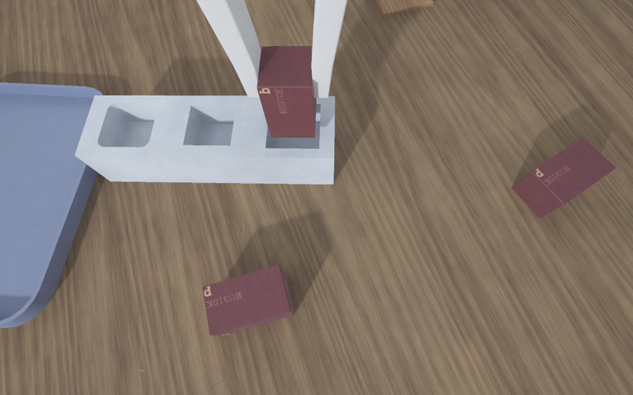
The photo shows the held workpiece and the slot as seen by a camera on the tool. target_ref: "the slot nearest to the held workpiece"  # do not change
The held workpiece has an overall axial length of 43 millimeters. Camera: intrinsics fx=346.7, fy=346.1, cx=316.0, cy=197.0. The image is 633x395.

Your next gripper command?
It's lined up and straight, so guide it straight in.
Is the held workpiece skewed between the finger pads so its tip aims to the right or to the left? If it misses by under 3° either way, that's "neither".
neither
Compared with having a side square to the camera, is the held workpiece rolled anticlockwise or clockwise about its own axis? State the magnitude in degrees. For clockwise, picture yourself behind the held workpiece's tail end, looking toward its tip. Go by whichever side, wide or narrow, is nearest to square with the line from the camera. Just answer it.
11° clockwise
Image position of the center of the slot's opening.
(293, 125)
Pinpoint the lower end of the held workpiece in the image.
(294, 119)
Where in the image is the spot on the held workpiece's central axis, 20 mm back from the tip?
(290, 97)
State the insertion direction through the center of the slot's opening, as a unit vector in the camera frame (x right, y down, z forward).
[0.03, 0.38, 0.93]
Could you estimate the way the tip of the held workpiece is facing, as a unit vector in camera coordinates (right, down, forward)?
[0.03, 0.38, 0.92]
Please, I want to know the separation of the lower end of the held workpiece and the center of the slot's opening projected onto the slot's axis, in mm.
6.7
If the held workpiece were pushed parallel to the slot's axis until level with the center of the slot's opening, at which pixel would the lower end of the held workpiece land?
(295, 126)
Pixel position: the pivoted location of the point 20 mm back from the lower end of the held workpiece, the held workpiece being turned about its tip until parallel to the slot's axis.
(290, 97)
